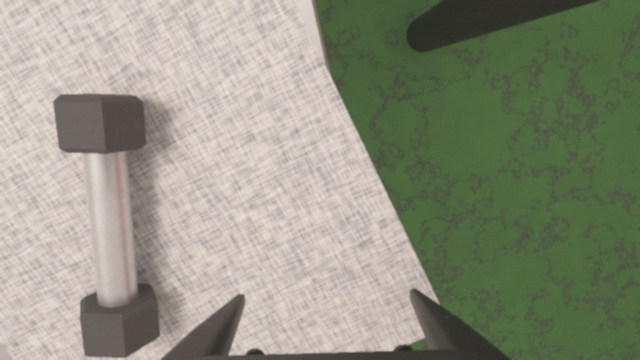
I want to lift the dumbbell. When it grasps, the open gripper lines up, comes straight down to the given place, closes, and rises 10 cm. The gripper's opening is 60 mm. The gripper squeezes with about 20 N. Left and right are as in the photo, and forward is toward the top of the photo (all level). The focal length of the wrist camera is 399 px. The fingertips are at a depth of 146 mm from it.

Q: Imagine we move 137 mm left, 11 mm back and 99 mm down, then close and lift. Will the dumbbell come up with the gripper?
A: No

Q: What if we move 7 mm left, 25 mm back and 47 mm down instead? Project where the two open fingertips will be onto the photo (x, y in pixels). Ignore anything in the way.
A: [250, 295] and [371, 291]

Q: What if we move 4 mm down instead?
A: [247, 293] and [407, 289]
